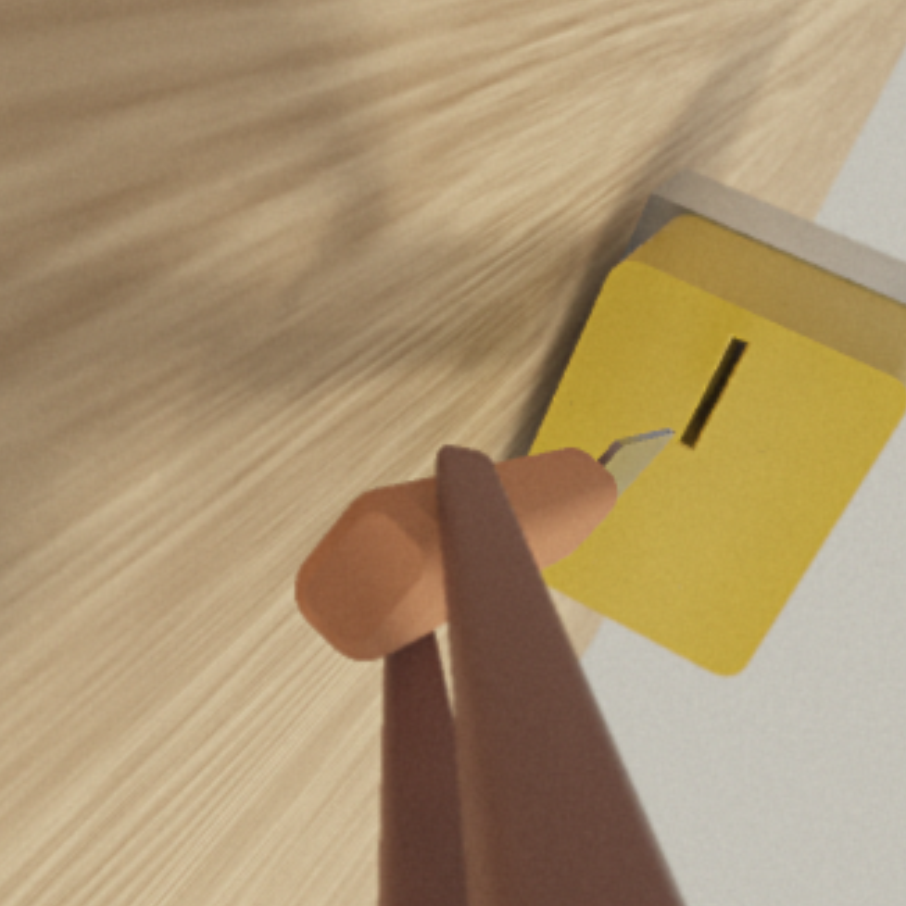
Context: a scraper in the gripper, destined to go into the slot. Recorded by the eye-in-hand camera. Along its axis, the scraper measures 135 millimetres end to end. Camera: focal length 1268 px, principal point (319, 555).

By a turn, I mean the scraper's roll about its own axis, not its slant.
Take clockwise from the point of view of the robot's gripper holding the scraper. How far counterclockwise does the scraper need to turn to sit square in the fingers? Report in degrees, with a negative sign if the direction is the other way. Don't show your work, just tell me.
18

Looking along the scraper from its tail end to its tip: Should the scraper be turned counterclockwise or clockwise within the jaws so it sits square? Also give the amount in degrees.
Counterclockwise, 18°

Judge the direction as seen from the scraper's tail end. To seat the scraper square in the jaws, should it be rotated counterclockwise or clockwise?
Counterclockwise

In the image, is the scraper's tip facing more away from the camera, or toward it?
Away
